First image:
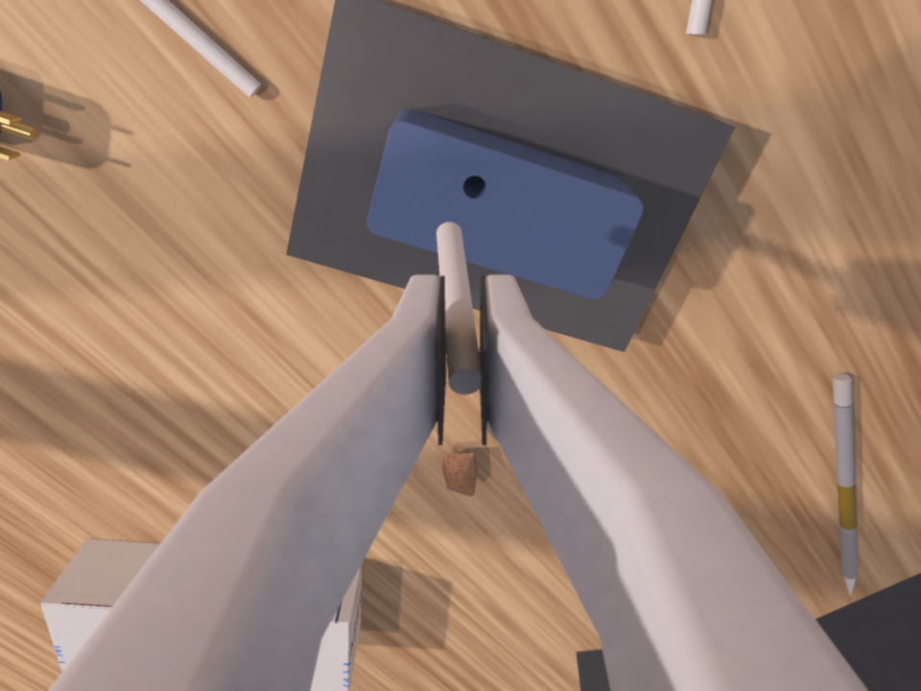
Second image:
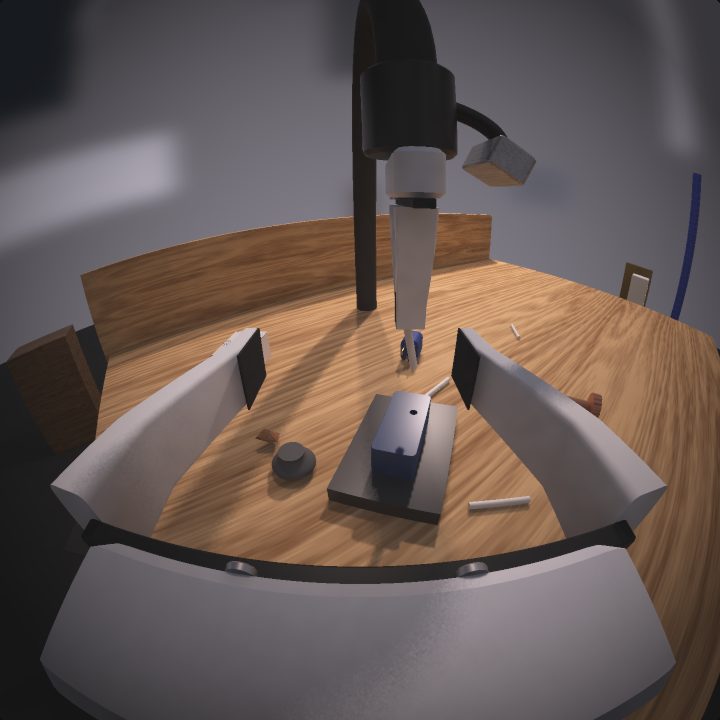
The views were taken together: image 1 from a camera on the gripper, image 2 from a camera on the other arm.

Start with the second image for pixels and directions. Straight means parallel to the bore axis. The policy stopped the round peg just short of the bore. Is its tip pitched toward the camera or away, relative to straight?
Its tip is pitched away from the camera.
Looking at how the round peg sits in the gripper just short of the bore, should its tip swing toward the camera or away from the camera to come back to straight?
Its tip should swing 6° toward the camera.
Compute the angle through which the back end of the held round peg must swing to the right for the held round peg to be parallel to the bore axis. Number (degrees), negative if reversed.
10
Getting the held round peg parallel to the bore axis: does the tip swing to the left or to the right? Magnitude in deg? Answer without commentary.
10° left
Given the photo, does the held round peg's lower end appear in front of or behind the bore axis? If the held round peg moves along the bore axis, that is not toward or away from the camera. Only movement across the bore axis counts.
Behind
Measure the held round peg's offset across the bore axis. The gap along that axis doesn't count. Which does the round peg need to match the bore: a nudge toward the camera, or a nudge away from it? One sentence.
It needs a nudge toward the camera.
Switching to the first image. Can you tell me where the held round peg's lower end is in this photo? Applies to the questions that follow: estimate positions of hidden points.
[449, 233]
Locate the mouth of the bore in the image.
[474, 187]
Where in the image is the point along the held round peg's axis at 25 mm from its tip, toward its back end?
[455, 286]
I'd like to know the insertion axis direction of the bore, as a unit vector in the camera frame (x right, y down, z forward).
[0.00, -0.46, 0.89]
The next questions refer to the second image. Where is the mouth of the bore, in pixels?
[413, 412]
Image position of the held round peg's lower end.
[413, 367]
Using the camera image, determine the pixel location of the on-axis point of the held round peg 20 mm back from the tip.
[410, 348]
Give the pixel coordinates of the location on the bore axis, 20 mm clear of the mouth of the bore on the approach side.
[414, 394]
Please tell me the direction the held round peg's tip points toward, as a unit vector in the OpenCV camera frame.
[0.23, 0.81, 0.54]
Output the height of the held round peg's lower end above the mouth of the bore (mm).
44.3
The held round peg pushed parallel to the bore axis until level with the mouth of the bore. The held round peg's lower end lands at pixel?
[411, 407]
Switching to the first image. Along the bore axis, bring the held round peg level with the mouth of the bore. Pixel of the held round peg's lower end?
[452, 191]
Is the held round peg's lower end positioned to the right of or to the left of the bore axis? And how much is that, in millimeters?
7.3 mm left
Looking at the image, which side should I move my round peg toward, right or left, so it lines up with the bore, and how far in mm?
Right, 7.3 mm
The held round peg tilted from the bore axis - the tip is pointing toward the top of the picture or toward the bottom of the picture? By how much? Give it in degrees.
11° up
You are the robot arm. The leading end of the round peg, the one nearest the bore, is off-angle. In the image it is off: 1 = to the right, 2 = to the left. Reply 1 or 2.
2
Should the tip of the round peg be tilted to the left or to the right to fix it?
The tip should be tilted to the right.
